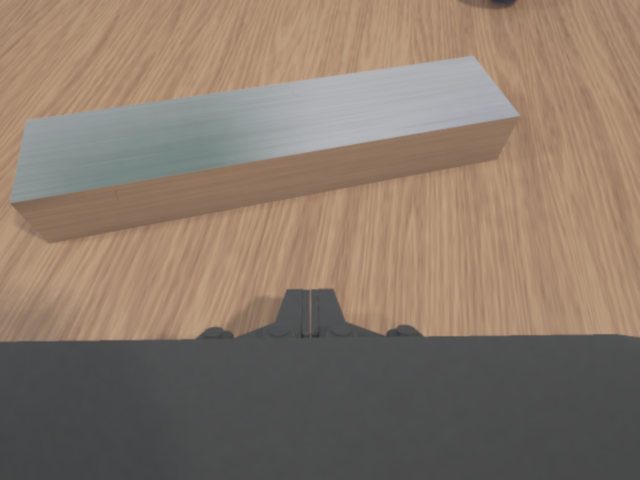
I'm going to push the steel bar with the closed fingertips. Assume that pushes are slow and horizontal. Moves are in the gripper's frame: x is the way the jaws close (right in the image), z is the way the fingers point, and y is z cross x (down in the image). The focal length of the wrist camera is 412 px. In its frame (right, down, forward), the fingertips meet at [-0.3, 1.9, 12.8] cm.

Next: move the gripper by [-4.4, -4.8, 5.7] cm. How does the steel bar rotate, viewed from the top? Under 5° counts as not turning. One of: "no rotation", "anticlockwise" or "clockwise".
clockwise

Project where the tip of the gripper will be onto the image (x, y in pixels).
[200, 135]
